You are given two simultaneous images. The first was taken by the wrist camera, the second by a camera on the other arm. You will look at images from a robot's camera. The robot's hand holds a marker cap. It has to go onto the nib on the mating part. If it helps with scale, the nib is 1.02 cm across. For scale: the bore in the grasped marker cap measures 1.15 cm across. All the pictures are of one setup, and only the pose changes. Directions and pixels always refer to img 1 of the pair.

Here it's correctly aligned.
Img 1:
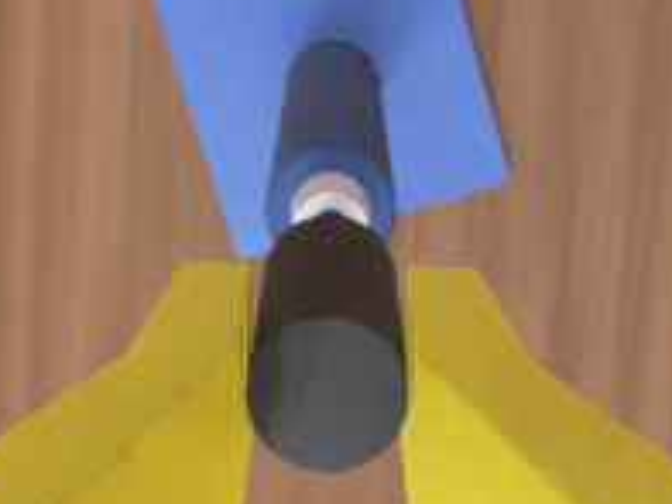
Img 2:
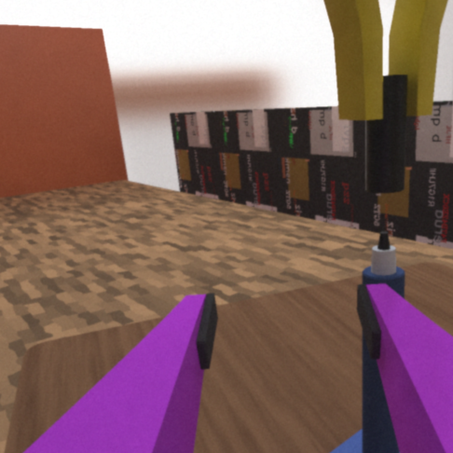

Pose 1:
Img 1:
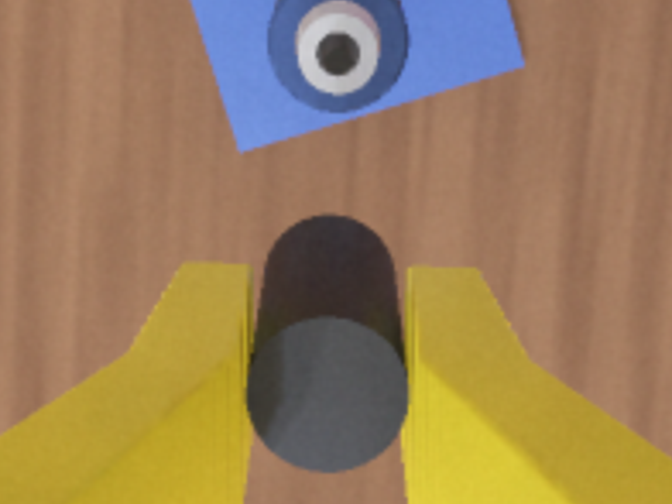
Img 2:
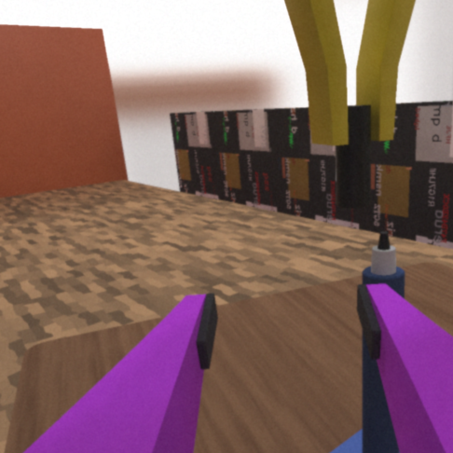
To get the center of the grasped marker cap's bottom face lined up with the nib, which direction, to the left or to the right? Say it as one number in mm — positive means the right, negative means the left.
0.7
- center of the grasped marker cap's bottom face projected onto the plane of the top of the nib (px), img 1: [329, 261]
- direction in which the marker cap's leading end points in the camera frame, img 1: [0.03, -0.29, 0.96]
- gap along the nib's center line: 7.2 mm

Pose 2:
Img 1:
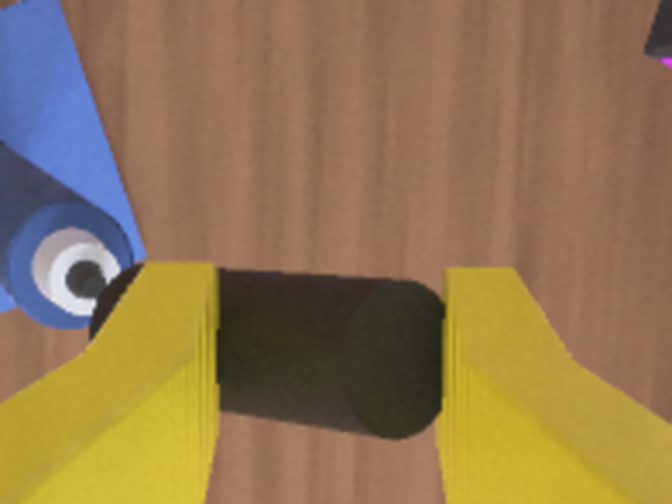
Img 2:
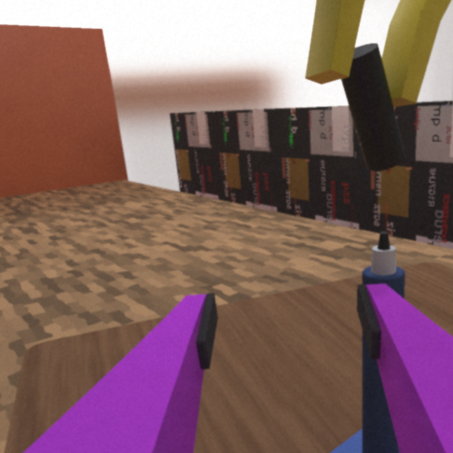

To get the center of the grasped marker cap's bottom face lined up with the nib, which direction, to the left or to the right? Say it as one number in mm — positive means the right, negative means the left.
0.1
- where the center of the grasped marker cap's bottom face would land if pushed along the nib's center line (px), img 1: [94, 285]
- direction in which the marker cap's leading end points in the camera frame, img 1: [-0.64, -0.06, 0.77]
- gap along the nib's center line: 27.4 mm

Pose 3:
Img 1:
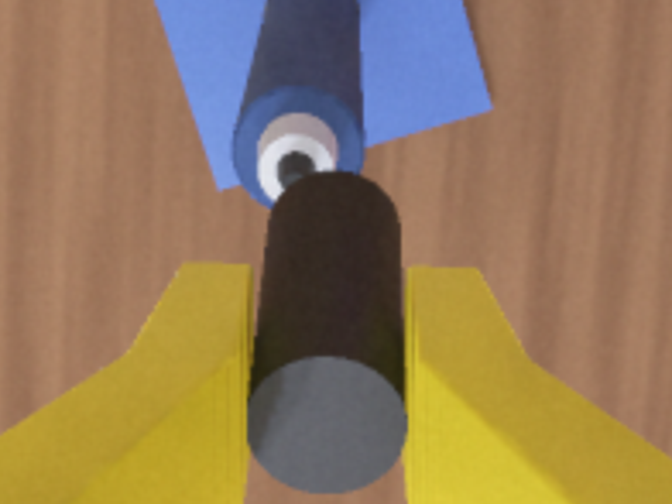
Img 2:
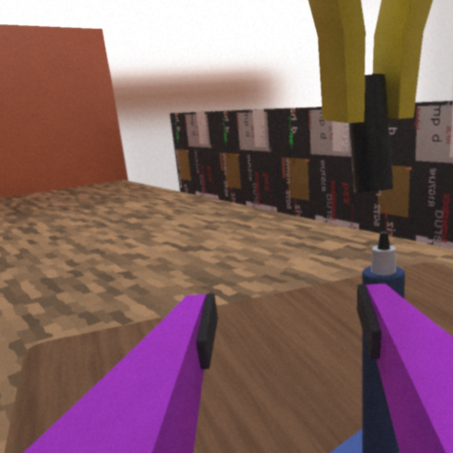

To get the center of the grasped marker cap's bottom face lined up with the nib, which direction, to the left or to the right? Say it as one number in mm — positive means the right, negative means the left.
-4.8
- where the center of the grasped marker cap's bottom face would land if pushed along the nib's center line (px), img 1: [334, 188]
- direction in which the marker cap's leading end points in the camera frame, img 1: [0.04, -0.49, 0.87]
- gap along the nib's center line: 17.0 mm

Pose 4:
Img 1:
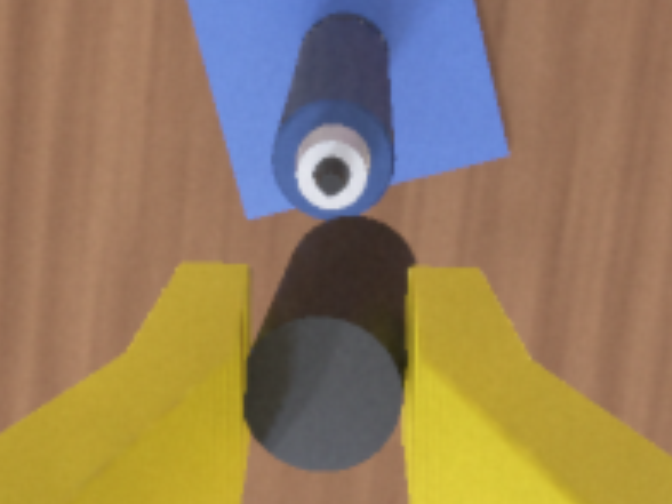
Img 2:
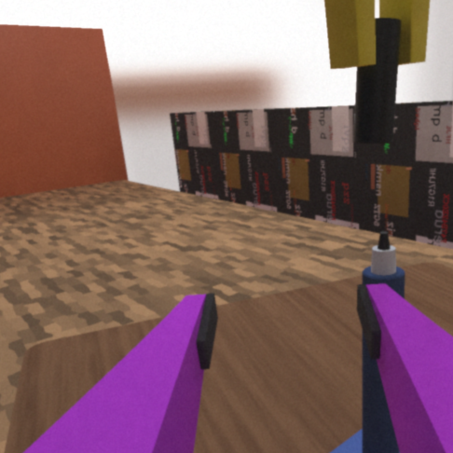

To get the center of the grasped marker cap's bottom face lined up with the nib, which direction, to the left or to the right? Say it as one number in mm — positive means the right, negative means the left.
-3.3
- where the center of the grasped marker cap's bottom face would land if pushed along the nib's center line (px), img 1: [355, 209]
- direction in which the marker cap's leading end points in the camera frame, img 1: [0.11, -0.28, 0.95]
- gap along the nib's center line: 34.3 mm

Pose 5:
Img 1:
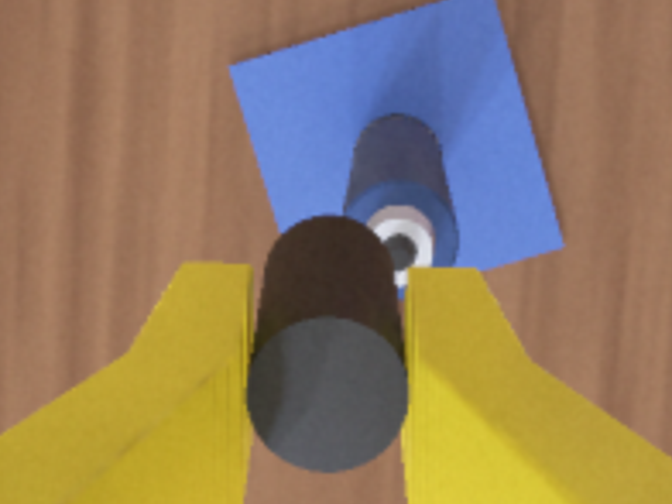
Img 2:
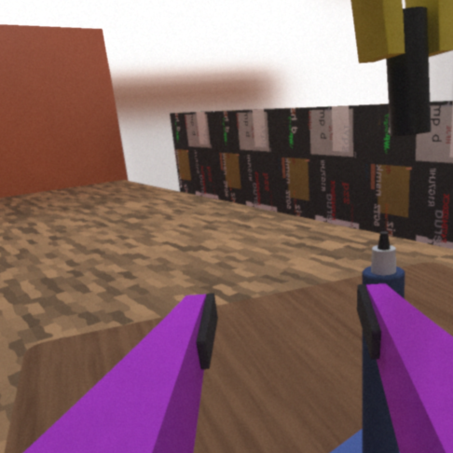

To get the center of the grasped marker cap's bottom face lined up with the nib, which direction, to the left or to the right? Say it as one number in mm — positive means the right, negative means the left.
7.8
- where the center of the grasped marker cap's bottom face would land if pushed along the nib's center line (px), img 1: [339, 227]
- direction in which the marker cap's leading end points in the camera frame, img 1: [0.03, -0.29, 0.96]
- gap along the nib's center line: 36.7 mm
